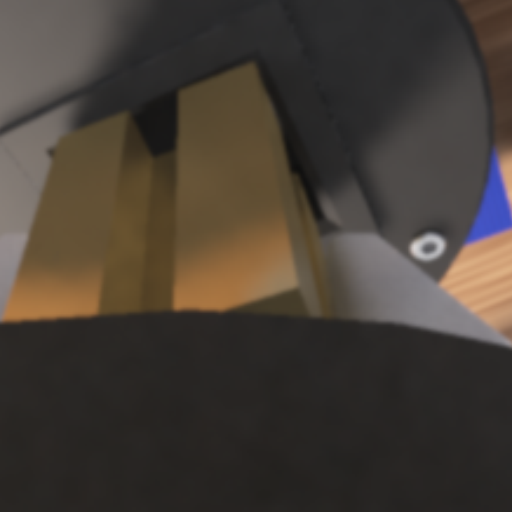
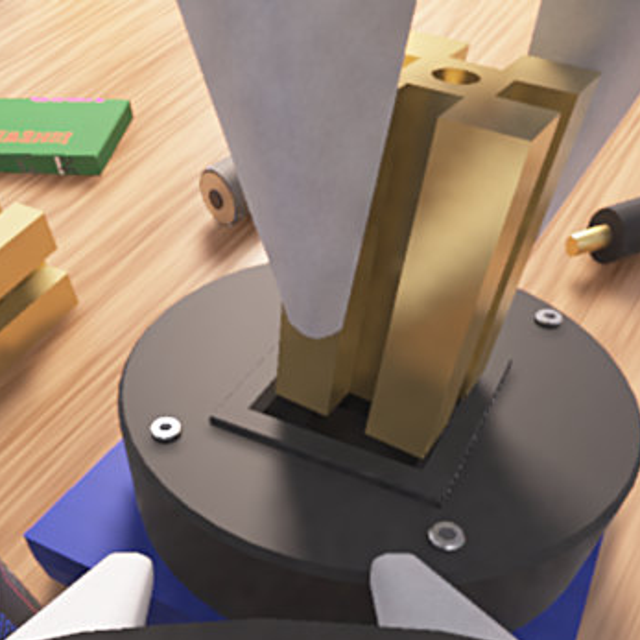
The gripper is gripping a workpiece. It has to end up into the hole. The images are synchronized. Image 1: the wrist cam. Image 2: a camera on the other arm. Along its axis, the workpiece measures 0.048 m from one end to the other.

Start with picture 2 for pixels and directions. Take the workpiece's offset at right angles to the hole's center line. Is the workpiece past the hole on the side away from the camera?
No
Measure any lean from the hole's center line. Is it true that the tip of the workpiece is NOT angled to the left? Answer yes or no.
no
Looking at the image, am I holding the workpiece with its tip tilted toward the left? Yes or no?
Yes
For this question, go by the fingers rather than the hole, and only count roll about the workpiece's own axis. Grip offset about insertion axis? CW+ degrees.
-22.4°
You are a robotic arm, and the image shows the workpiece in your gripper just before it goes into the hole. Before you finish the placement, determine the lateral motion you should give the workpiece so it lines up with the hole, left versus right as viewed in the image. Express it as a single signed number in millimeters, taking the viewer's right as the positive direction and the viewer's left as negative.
-2.7 mm
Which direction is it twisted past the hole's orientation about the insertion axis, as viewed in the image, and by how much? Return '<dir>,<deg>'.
clockwise,4.3
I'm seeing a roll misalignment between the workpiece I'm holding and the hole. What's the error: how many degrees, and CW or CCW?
4.3° CW
